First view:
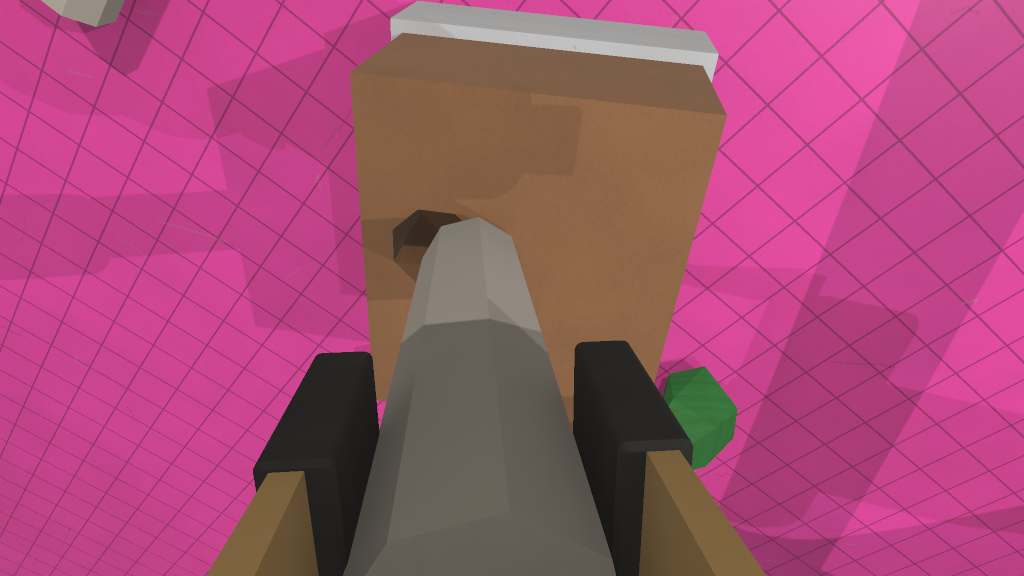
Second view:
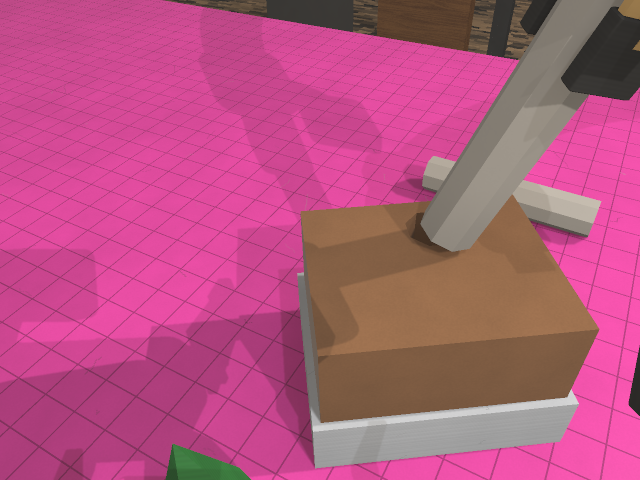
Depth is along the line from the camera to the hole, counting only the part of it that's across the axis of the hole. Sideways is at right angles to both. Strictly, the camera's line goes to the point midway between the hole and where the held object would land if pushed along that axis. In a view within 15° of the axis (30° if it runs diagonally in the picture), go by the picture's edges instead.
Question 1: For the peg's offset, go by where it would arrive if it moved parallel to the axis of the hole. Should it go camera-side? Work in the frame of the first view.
No.
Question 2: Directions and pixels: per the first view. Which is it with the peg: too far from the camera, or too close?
Too close to the camera, 5.1 mm.
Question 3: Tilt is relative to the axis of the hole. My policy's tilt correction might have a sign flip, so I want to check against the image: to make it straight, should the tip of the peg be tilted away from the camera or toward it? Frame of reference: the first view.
The tip should be tilted toward the camera.
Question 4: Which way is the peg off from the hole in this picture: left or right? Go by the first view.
right
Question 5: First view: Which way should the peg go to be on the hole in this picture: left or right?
left
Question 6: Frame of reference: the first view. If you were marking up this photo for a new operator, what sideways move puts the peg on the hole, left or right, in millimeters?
Left, 9.2 mm
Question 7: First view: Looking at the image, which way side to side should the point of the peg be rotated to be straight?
Right
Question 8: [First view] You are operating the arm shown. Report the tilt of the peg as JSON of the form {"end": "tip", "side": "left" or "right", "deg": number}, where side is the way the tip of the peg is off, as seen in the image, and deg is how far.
{"end": "tip", "side": "left", "deg": 5}
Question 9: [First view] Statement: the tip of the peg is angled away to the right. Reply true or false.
false
